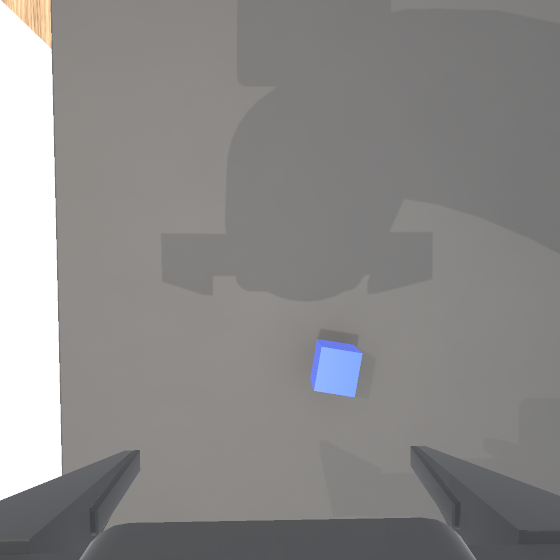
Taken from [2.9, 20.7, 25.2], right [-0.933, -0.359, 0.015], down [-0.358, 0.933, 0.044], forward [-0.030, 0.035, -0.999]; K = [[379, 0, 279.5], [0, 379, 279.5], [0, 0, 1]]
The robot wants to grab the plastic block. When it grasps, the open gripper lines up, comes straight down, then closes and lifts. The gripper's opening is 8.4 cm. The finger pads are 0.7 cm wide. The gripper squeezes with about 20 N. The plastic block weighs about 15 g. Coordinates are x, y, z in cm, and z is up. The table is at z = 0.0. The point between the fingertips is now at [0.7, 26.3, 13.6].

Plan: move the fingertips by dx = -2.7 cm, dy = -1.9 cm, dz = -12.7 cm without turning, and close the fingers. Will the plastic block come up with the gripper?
Yes.
